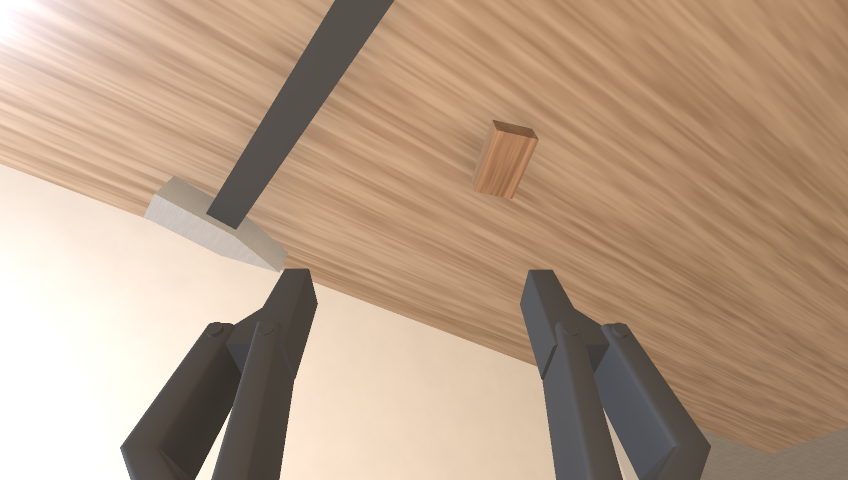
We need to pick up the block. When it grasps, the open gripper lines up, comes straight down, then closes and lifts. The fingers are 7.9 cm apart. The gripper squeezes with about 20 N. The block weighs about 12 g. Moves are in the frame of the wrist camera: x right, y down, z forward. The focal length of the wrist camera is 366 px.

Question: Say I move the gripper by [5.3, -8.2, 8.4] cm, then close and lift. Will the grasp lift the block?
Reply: Yes

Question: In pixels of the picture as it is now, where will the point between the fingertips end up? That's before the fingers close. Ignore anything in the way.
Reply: [508, 133]

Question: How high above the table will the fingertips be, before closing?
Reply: 1.1 cm
